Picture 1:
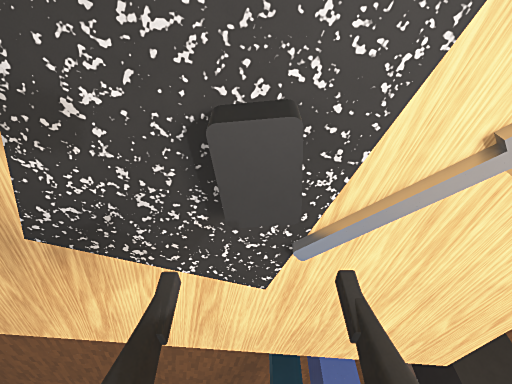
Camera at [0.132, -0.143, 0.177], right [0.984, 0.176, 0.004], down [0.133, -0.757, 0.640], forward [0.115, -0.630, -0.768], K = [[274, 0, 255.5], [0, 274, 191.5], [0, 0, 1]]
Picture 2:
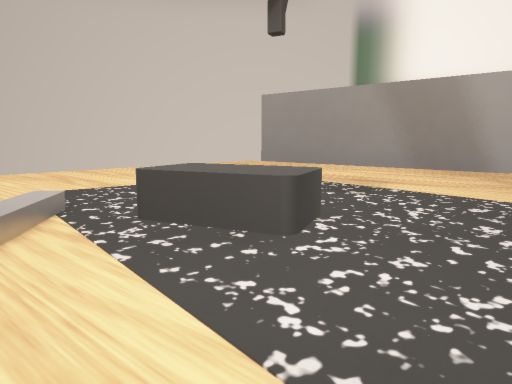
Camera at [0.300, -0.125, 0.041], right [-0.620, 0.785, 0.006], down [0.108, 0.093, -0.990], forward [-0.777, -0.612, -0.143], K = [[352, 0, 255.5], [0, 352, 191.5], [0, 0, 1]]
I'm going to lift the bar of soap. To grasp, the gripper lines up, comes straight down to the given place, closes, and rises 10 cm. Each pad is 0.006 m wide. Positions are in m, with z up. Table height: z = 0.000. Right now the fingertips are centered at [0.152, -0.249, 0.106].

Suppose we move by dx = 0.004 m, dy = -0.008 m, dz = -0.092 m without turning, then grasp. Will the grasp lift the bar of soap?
Yes.

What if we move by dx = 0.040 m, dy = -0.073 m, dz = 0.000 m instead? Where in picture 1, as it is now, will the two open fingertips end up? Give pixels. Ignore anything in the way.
[243, 348] and [353, 347]

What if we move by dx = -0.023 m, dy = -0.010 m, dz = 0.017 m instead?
[115, 320] and [283, 319]

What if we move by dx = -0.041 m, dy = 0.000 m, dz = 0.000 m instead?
[83, 268] and [245, 266]

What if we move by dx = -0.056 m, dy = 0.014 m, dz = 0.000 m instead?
[34, 242] and [212, 240]
